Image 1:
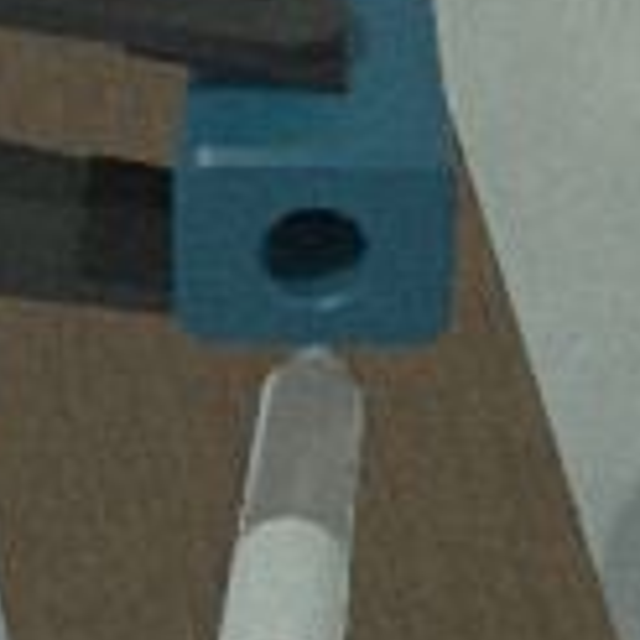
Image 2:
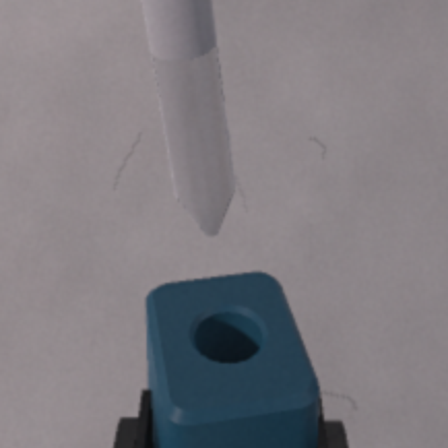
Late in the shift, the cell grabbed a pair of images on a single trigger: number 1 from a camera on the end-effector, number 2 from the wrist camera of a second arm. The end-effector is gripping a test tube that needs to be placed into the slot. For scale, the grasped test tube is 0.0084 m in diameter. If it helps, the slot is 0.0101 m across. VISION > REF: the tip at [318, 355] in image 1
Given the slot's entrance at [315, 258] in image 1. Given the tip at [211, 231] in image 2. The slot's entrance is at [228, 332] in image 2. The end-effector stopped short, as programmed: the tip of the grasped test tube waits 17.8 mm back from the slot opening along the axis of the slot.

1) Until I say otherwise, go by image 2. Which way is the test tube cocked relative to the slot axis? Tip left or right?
right

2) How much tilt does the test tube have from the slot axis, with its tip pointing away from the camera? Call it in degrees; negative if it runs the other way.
6

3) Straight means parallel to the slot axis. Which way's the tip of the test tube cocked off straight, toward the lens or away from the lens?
Away
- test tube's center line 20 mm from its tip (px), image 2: [193, 111]

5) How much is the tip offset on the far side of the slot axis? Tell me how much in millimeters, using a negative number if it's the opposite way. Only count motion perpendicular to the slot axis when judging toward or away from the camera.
-0.4
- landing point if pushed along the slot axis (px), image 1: [316, 236]
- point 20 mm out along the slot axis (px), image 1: [316, 396]
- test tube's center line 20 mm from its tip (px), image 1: [301, 489]
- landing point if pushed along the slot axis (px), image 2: [211, 334]

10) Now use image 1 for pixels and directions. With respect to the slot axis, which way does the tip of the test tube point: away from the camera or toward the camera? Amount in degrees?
8° away
